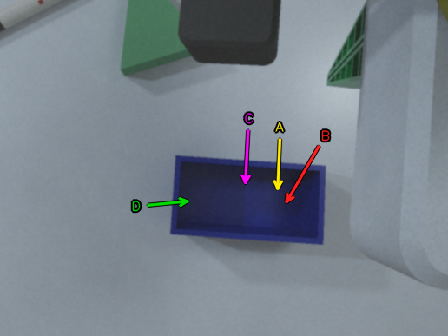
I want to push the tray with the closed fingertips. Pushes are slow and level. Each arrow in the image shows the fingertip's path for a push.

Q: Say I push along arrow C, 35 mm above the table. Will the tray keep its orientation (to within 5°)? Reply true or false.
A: true
